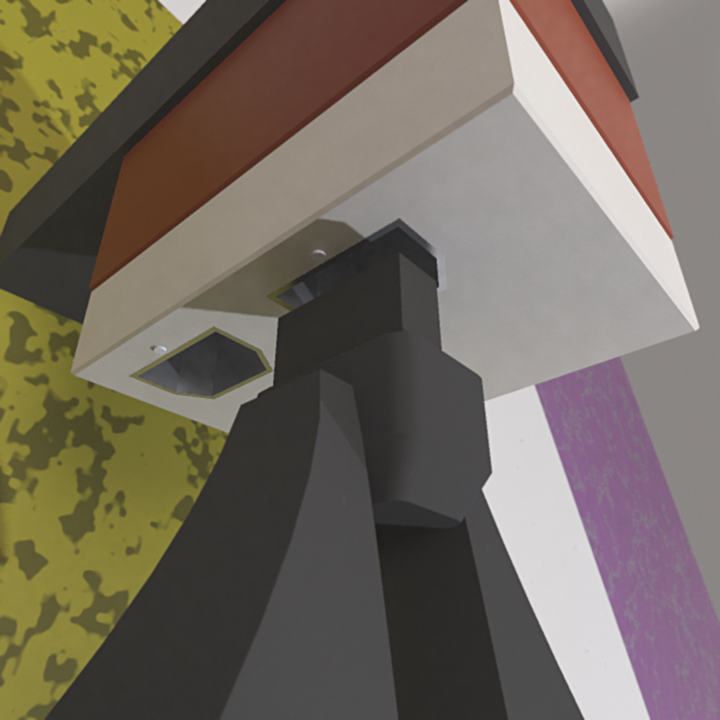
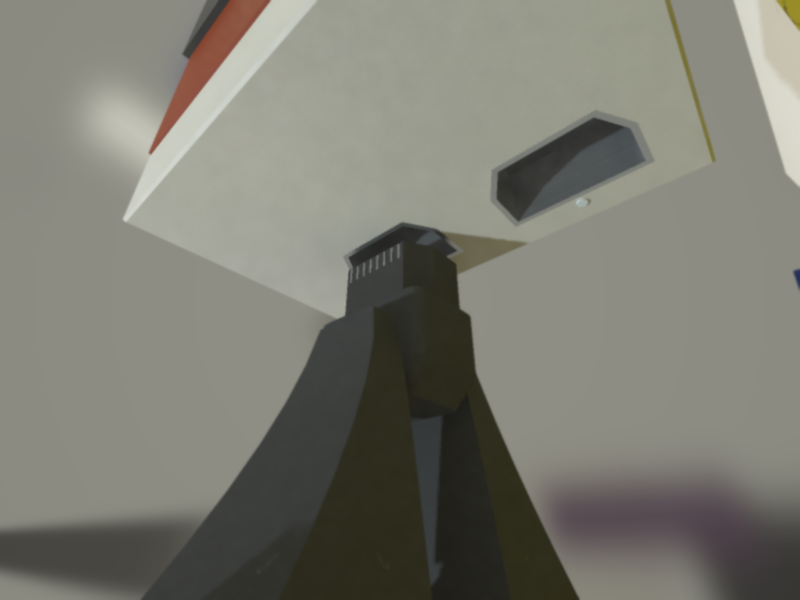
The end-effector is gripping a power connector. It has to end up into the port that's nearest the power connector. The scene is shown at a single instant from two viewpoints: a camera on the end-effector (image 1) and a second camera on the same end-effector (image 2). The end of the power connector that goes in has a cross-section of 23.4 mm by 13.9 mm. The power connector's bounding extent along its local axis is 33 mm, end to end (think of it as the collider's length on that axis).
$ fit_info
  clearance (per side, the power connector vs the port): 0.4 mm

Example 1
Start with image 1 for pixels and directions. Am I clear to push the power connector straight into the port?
Yes. It's lined up and straight, so slide it straight in.
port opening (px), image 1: (365, 287)
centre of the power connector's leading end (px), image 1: (366, 307)
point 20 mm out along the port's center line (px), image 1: (366, 406)
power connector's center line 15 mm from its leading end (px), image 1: (366, 397)
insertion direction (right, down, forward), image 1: [0.00, -0.87, 0.50]
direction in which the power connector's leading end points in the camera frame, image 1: [0.00, -0.87, 0.50]
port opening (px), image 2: (396, 257)
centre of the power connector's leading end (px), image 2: (395, 269)
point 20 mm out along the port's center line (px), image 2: (395, 335)
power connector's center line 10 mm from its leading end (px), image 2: (395, 307)
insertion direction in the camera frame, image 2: [0.00, -0.87, 0.50]
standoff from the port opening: 4 mm
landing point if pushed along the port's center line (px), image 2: (395, 256)
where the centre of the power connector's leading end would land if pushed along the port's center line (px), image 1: (366, 287)
